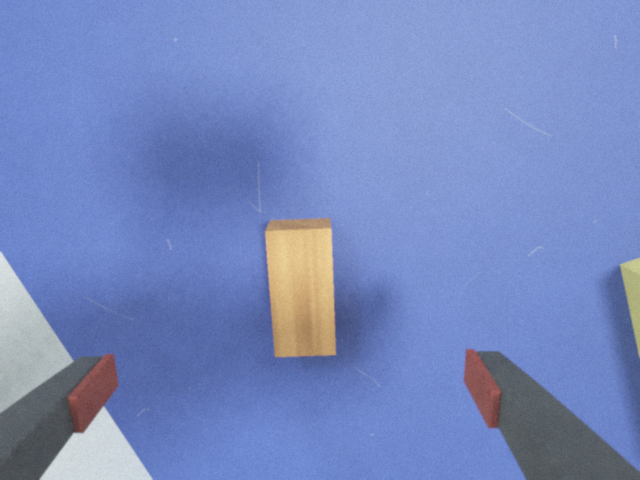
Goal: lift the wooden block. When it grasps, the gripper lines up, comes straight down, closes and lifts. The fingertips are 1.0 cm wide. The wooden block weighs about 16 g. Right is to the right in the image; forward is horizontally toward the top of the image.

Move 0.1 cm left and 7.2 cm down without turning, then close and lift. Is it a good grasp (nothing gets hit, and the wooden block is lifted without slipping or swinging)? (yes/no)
yes
